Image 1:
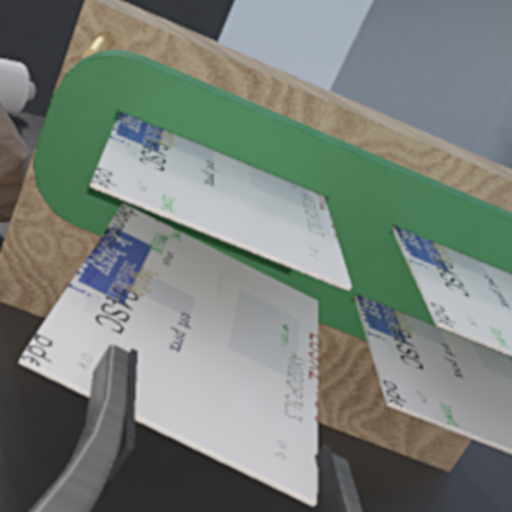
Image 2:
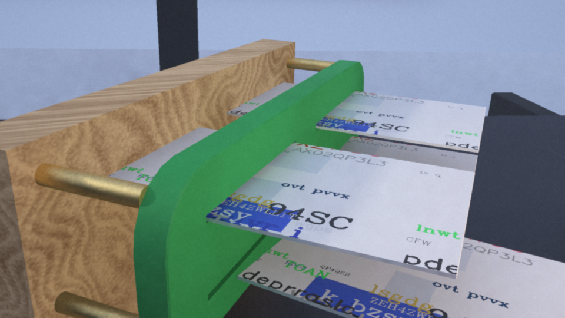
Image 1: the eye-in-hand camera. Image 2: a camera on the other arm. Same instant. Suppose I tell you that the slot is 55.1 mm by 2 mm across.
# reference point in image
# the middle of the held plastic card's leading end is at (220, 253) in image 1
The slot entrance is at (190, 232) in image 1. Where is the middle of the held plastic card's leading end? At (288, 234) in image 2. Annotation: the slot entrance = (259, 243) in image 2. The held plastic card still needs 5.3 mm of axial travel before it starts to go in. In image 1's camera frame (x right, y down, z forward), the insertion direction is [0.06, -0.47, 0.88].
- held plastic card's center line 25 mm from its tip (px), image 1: (209, 292)
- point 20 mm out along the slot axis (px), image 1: (188, 263)
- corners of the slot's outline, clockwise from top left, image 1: (90, 188), (290, 268), (287, 275), (88, 195)
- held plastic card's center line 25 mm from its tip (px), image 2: (371, 259)
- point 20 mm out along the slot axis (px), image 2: (328, 260)
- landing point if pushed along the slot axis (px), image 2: (271, 230)
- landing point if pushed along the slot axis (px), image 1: (220, 246)
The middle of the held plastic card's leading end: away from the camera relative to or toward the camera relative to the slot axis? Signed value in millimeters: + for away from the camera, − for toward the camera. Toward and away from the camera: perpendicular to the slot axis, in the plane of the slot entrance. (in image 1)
3.3
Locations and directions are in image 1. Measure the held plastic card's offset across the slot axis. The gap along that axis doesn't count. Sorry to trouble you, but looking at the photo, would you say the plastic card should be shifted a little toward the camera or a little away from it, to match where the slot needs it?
toward
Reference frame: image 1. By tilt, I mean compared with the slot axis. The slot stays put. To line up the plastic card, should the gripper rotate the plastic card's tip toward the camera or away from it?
Rotate the tip 2.0° toward the camera.
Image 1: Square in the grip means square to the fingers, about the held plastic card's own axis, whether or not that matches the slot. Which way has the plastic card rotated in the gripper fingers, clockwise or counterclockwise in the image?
Counterclockwise
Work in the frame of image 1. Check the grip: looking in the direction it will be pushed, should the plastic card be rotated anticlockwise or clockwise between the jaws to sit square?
It should be rotated clockwise between the jaws.
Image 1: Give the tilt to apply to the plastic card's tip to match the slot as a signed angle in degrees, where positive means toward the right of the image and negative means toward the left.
-5.7°
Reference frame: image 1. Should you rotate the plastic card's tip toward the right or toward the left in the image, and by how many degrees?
Toward the left, 5.7°
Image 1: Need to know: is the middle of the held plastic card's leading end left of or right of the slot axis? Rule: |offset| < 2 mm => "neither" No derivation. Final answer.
right
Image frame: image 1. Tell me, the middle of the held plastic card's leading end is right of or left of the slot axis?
right
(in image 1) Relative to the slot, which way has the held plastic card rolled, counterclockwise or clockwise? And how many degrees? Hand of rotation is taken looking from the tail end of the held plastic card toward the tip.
2.9° clockwise
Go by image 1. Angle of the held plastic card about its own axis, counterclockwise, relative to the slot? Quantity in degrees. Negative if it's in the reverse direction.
-2.9
